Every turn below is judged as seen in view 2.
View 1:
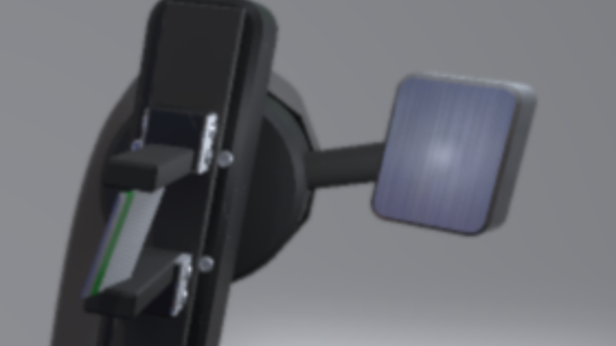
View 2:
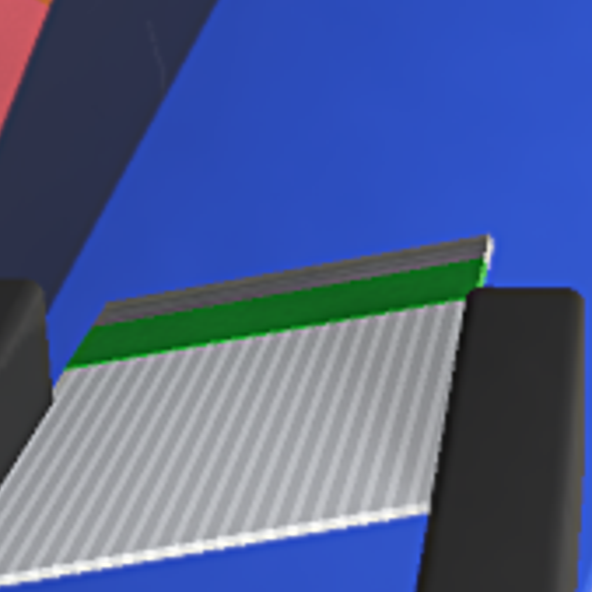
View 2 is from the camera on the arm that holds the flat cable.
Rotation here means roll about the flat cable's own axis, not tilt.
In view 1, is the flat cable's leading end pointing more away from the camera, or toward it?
Toward
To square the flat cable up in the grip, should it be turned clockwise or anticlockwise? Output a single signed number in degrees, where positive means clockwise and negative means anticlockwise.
12
